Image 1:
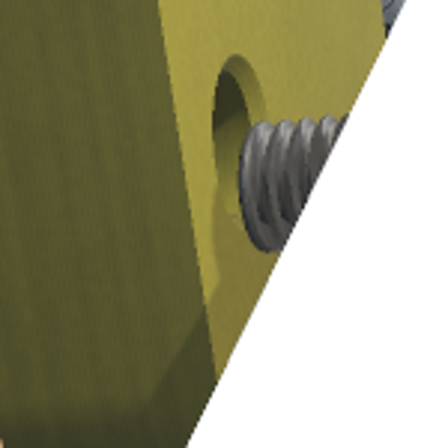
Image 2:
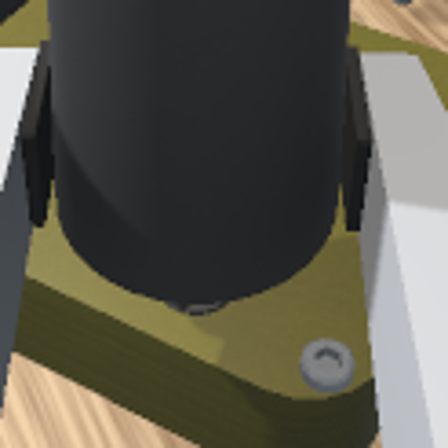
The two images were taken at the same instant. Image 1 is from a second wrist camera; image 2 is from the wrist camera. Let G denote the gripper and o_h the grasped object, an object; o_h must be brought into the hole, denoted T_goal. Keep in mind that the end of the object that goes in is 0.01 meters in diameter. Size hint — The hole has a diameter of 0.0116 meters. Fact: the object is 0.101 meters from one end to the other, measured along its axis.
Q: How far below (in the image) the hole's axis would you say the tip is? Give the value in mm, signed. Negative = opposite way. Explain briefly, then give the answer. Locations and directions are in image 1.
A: Tip at [259, 187], hole at [243, 142]
Gap along the axis ≈ 2.7 mm
Pushed straight in, it lands at [223, 191]
Its miss has a component of 46.9 px toward the bottom of the picture
Scale that way ≈ 13.23 px/mm
Offset = 46.9 / 13.23 = 3.5 mm
Final answer: 3.5

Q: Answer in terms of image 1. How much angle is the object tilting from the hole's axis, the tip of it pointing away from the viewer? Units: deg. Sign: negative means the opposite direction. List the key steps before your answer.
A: If it were straight, the object would be seen about 72° from end-on
It's seen about 71° from end-on
Its back end leans 72 - 71 = 1° toward the viewer, so its tip points away from the viewer
Final answer: 1

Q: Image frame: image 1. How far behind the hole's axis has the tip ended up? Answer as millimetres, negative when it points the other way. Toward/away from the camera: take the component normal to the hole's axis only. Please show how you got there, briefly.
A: Image 1: tip at [259, 187], hole at [243, 142]
Image 2: tip at [196, 282], hole at [204, 255]
Let g be the gap along the axis, d the offset away from image 1's camera, and s the offset downward in image 1
s ≈ 3.5 mm
In image 1 it looks 0.9 mm out along the axis: 0.95 g + 0.31 d = 0.9
In image 2 it looks -0.8 mm across the axis (right is positive): 0.66 d + 0.75 s = -0.8
Solving: g = 2.6 mm, d = -5.2 mm
Final answer: -5.2
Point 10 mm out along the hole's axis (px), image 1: [369, 129]
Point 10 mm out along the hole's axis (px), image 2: [206, 196]
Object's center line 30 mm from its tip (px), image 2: [198, 83]
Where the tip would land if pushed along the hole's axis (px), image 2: [196, 297]
